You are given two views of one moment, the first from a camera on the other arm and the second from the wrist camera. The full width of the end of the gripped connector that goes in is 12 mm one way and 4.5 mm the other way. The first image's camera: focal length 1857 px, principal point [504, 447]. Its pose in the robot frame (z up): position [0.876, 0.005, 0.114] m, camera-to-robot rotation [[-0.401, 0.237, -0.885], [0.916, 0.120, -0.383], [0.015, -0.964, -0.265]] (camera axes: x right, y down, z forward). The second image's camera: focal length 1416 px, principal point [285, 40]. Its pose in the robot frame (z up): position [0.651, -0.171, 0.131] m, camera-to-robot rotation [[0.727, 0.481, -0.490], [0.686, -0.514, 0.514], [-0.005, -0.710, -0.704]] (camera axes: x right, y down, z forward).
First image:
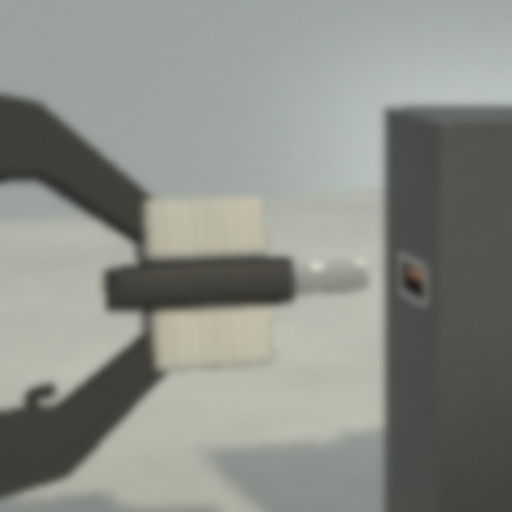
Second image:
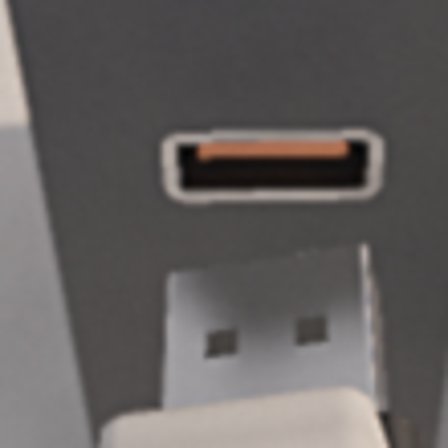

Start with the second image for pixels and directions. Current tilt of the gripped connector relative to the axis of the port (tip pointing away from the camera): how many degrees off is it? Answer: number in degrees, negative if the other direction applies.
0

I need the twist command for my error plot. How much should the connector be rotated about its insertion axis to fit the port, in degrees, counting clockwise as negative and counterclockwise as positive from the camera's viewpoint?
-13°

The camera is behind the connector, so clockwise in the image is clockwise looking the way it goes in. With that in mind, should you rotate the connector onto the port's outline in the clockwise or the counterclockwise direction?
Rotate it in the clockwise direction.

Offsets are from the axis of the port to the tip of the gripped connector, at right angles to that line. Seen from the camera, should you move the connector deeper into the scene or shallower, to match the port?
Deeper

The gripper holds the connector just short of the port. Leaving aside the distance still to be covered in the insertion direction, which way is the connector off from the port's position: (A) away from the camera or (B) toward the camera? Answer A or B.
B

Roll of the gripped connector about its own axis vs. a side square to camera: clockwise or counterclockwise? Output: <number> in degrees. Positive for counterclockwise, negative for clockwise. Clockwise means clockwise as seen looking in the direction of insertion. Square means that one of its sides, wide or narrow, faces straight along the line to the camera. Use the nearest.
13
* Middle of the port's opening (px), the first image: [412, 279]
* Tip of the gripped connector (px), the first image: [356, 277]
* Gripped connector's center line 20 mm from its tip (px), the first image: [233, 283]
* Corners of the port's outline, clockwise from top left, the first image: [400, 257], [424, 270], [424, 302], [400, 288]
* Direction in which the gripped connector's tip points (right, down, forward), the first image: [0.94, -0.08, 0.34]
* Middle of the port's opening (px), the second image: [273, 166]
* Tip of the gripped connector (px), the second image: [274, 277]
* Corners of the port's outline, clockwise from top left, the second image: [173, 141], [371, 138], [368, 190], [178, 193]
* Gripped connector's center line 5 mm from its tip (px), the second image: [275, 348]
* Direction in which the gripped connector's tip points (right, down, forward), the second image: [-0.02, -0.70, 0.71]
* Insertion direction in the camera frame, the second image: [-0.02, -0.70, 0.71]
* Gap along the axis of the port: 0.9 cm
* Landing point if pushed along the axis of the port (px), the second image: [272, 158]
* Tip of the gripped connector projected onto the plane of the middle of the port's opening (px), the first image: [412, 274]

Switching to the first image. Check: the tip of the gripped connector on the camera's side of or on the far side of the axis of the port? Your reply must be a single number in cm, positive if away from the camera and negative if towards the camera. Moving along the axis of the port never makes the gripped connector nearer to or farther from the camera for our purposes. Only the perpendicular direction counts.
0.0
